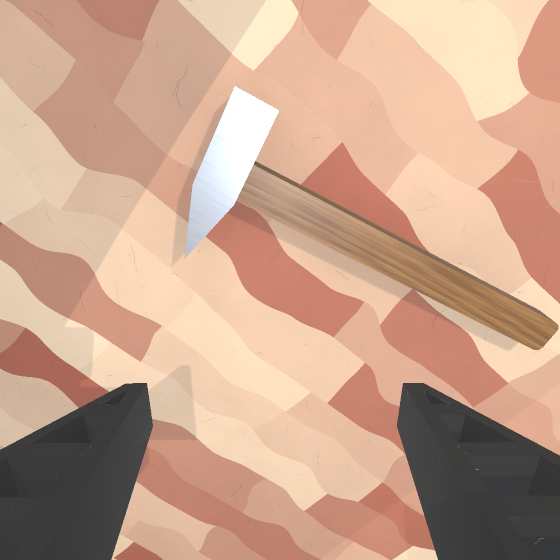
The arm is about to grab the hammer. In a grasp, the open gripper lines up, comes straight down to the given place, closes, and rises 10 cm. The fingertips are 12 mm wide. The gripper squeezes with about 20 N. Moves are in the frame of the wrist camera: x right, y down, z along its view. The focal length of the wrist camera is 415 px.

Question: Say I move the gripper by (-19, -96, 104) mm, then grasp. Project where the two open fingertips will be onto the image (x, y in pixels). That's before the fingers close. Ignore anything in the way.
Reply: (179, 134) and (296, 135)

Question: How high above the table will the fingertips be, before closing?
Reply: 12 mm

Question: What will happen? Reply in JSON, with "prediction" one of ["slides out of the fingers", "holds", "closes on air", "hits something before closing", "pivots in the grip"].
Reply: {"prediction": "holds"}
